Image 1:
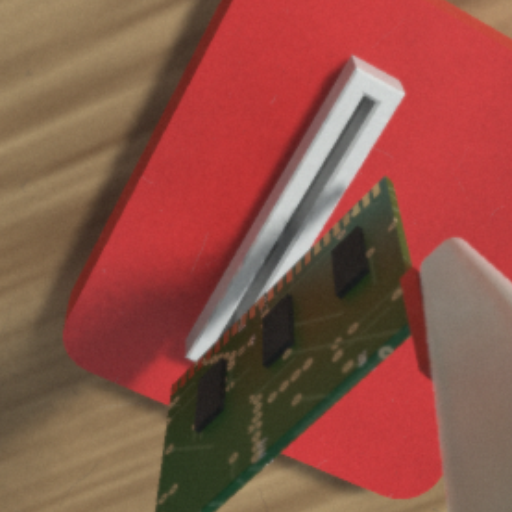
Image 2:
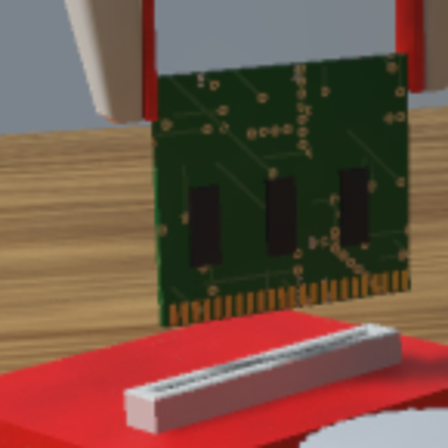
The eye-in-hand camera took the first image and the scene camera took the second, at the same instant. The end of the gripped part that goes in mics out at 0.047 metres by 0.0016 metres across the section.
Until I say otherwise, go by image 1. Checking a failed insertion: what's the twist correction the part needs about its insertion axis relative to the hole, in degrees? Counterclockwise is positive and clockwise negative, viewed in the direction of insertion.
14°
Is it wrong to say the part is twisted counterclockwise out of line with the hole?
Yes
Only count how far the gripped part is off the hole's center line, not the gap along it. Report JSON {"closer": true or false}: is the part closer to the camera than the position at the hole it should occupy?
{"closer": false}
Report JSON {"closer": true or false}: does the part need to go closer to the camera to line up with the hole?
{"closer": true}
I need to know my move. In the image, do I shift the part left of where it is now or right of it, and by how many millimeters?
Right of it, 3.0 mm
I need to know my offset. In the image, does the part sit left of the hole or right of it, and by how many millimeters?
Left of it, 3.0 mm
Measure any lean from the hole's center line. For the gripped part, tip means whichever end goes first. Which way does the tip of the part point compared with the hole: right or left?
Right
